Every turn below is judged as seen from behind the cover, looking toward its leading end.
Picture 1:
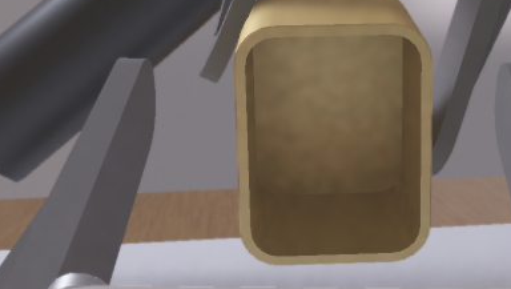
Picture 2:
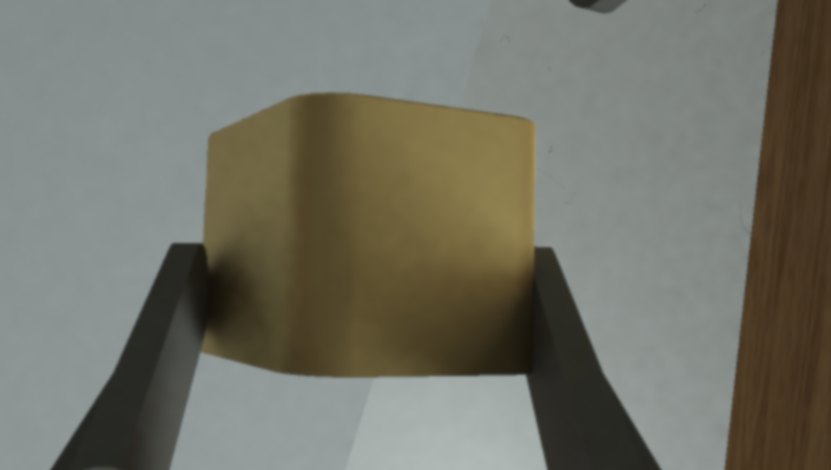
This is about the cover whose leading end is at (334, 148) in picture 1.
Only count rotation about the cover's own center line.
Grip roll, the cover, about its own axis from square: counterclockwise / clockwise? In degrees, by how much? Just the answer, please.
Clockwise, 27°
